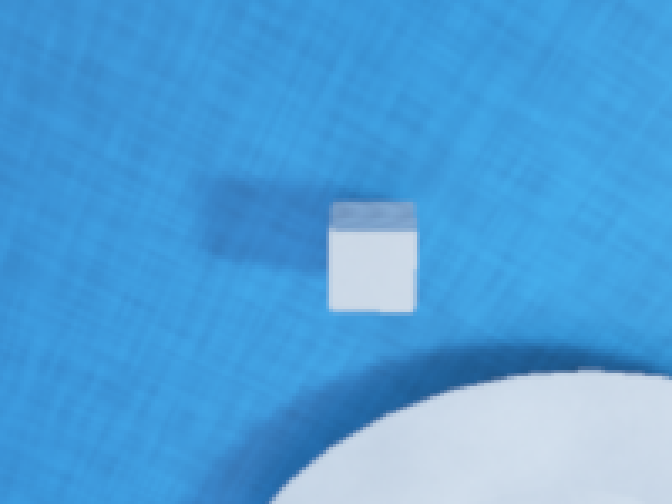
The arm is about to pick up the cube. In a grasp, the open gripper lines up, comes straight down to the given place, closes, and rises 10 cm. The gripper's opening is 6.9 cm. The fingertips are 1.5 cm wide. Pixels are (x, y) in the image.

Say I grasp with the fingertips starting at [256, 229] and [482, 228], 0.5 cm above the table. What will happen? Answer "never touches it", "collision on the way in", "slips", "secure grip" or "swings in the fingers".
secure grip
